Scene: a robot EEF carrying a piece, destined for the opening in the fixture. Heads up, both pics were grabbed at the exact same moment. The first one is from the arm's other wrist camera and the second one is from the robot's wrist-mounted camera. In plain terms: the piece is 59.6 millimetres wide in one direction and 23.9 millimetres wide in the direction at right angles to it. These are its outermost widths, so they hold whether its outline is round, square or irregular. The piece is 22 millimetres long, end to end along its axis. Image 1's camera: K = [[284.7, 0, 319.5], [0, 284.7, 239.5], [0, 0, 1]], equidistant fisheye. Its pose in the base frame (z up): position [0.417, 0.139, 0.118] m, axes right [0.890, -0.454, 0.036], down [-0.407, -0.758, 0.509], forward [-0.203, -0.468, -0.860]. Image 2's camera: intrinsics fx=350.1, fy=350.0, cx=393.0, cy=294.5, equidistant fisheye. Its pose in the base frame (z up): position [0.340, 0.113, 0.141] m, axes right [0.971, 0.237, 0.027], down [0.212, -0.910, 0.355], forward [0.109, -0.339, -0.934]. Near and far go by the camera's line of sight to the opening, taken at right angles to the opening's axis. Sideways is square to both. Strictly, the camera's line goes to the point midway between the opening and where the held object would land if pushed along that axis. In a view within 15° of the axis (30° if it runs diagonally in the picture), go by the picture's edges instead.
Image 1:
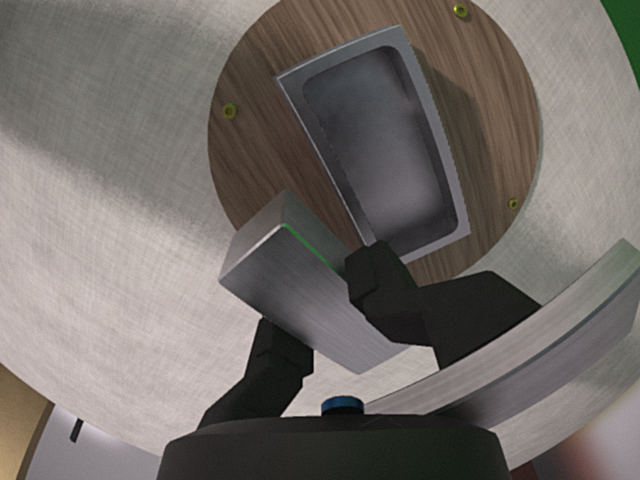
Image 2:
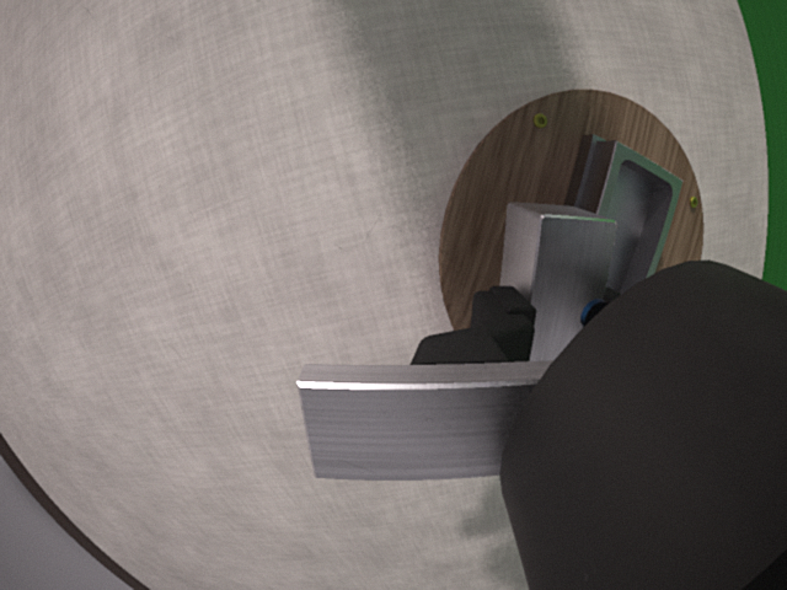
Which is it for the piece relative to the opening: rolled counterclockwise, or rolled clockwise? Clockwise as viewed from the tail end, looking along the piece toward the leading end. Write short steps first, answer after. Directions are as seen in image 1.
Across its leading end, its midline runs from (298, 290) to (350, 252)
Matched to the opening, that would run from (293, 286) to (354, 258)
So it's rolled about 14° counterclockwise
=> counterclockwise
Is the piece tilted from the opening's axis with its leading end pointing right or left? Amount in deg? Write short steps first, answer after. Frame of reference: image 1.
Leading end at (323, 272)
20 mm back along its center line: (329, 316)
If it were straight, that would be at (326, 316)
The difference has a component of 2.5 px right
At about 3.57 px/mm, that's 2.5 / 3.57 = 0.7 mm
Its tail end leans asin(0.7 / 20) = 2° that way, so its leading end points left
=> 2° left
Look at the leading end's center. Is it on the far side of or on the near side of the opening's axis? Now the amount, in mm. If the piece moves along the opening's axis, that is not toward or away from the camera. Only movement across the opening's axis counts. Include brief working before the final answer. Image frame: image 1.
Image 1: leading end at (323, 272), opening at (393, 163)
Image 2: leading end at (531, 296), opening at (625, 255)
Let g be the gap along the axis, d the offset away from image 1's camera, and s the offset to the right in image 1
s ≈ -31.5 mm
In image 1 it looks 8.7 mm out along the axis: 0.38 g + 0.81 d + 0.45 s = 8.7
In image 2 it looks -22.7 mm out along the axis: 0.66 g - 0.06 d + 0.75 s = -22.7
Solving: g = 3.8 mm, d = 26.5 mm
=> 26.5 mm to the far side
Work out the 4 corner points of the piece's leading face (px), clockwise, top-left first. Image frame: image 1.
(233, 237), (286, 188), (396, 299), (349, 330)
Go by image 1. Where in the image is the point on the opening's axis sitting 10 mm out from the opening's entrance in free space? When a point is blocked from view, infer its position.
(404, 173)
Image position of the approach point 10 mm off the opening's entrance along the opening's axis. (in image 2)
(642, 263)
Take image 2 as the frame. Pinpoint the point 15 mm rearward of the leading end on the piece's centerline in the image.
(552, 317)
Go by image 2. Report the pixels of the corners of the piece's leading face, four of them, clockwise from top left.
(508, 203), (574, 208), (545, 370), (488, 375)
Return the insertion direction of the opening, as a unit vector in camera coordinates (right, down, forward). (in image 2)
[-0.03, -0.36, 0.93]
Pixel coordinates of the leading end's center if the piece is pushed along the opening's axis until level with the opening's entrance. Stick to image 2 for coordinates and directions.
(527, 292)
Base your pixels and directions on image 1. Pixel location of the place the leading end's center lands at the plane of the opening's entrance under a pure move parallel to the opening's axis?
(323, 266)
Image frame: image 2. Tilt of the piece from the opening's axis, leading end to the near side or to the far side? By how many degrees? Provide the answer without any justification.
2° to the near side
